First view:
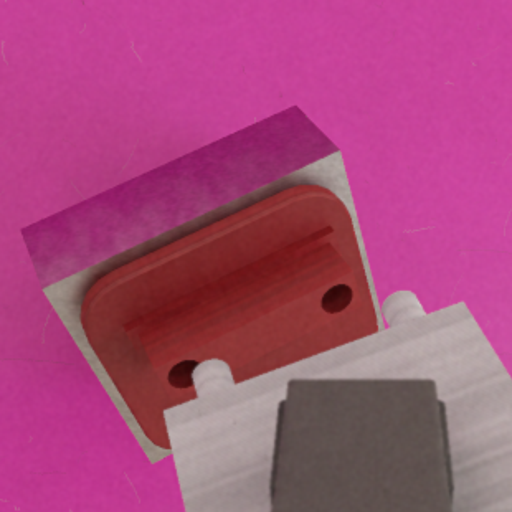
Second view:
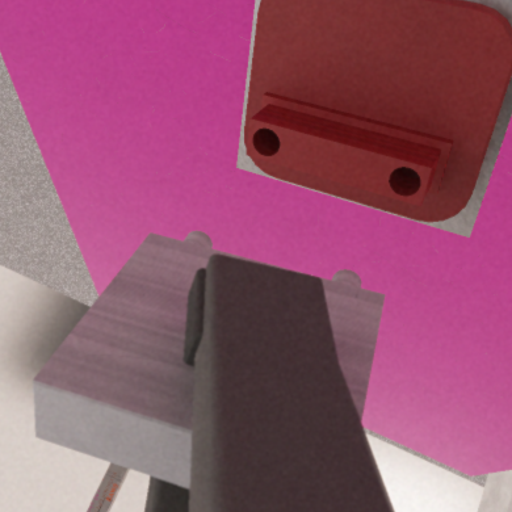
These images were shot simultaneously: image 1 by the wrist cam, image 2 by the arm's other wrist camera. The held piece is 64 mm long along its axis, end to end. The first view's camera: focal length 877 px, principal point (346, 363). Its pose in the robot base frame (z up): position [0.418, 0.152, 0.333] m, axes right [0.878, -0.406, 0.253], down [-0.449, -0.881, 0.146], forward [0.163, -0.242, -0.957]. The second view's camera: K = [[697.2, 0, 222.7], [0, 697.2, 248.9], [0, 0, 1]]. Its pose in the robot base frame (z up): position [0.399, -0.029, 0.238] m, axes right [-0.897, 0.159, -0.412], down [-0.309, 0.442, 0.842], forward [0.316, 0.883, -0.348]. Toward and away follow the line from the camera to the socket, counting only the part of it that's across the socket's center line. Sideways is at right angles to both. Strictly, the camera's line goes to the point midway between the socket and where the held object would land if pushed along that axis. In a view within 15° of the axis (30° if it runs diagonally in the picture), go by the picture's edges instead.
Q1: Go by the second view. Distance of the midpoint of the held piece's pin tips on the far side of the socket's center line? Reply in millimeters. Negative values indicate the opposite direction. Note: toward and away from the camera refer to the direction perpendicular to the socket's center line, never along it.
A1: +18
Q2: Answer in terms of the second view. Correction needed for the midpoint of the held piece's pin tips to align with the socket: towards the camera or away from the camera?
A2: Towards
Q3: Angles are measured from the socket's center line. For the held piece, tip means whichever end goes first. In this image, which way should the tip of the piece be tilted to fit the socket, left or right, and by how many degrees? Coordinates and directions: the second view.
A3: Right, 7 degrees
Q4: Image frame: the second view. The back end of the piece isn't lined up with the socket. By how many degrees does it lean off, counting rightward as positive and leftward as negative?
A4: +7°
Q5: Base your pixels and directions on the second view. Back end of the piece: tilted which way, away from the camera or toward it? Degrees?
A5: Toward the camera, 5°
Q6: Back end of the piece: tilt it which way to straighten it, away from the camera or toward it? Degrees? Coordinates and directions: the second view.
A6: Away from the camera, 5°
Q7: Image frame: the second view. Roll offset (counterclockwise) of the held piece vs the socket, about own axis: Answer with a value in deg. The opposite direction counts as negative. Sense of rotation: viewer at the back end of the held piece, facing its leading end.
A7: -1
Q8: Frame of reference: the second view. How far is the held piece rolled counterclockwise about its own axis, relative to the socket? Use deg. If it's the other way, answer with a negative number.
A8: -1
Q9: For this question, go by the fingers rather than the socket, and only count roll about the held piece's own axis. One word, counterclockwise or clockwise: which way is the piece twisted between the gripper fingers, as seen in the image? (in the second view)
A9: counterclockwise
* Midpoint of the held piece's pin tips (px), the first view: (305, 336)
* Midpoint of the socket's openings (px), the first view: (262, 336)
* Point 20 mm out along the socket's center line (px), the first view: (299, 394)
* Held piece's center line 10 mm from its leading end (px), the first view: (320, 374)
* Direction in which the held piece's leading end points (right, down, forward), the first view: [-0.30, -0.67, 0.68]
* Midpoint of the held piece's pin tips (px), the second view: (272, 260)
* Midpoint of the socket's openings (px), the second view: (333, 161)
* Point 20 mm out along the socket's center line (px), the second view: (305, 194)
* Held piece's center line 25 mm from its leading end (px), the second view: (243, 321)
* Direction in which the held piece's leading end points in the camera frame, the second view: [0.29, -0.49, 0.82]
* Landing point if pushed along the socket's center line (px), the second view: (306, 216)
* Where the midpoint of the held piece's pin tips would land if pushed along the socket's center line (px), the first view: (256, 267)
